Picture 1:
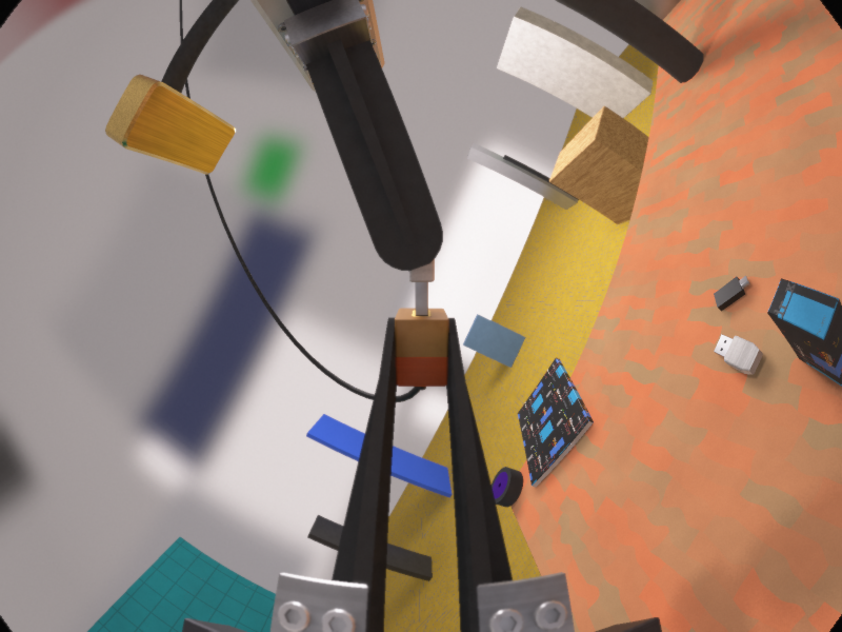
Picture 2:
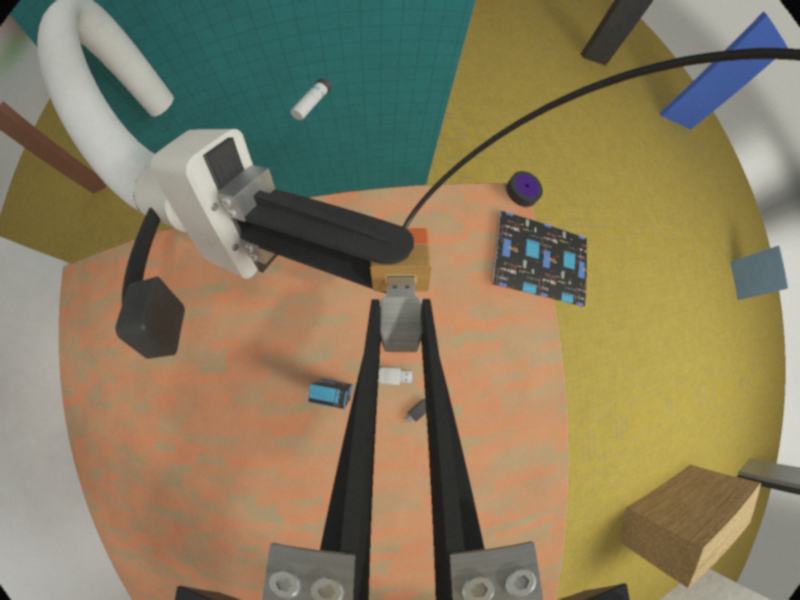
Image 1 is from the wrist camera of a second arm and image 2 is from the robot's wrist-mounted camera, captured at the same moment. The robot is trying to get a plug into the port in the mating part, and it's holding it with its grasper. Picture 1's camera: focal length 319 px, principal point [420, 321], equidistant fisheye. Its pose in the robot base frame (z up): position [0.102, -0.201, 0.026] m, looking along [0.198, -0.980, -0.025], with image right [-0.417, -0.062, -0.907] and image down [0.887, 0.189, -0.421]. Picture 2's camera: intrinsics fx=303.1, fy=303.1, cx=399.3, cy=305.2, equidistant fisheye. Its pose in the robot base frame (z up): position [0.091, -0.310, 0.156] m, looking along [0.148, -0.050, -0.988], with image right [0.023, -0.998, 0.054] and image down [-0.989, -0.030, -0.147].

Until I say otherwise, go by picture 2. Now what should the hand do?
It's lined up and straight, so push it straight in.
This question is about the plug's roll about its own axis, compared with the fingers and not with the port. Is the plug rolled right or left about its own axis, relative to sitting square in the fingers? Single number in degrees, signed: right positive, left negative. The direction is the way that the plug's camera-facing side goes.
0
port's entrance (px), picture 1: [421, 313]
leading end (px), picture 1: [421, 312]
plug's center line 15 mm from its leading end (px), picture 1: [421, 272]
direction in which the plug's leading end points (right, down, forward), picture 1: [0.00, 0.98, 0.20]
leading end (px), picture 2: [401, 279]
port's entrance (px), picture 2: [401, 279]
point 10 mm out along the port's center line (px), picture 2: [401, 297]
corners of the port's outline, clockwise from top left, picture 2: [387, 276], [414, 275], [414, 282], [387, 282]
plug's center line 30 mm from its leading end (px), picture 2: [400, 340]
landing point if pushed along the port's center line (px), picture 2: [401, 279]
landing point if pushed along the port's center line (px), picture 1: [421, 313]
